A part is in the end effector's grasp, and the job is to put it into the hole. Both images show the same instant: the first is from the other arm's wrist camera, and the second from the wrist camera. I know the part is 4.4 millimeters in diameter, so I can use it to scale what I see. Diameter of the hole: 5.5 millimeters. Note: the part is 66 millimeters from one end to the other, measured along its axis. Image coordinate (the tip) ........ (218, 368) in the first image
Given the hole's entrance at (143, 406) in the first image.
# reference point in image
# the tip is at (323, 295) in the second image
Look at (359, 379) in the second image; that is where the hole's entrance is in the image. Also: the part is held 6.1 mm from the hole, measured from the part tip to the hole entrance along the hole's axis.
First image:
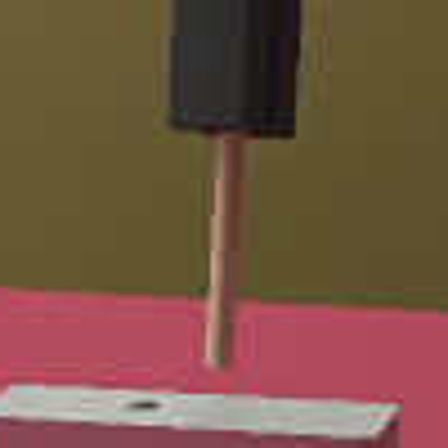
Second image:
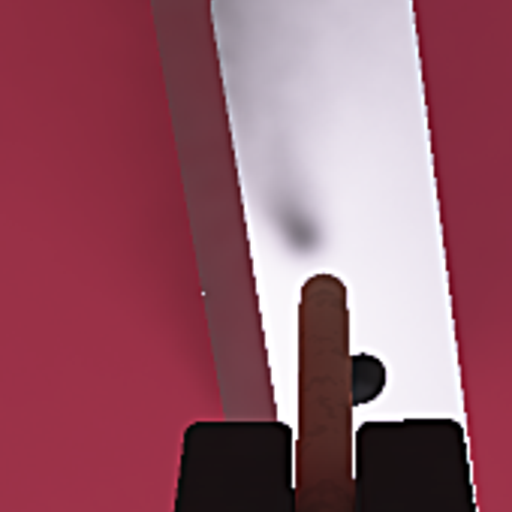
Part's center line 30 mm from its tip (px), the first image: (229, 181)
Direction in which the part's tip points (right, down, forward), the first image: [-0.05, 0.99, 0.15]
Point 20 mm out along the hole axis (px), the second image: (418, 476)
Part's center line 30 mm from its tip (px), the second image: (324, 453)
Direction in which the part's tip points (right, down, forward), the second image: [-0.04, -0.34, 0.94]
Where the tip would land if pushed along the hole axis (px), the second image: (307, 270)
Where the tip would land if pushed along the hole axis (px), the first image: (220, 404)

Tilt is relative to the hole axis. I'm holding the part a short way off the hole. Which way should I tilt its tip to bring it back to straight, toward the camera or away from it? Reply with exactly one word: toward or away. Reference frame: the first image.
away

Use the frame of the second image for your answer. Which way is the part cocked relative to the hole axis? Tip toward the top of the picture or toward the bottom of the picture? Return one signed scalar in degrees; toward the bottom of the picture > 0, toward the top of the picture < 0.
0
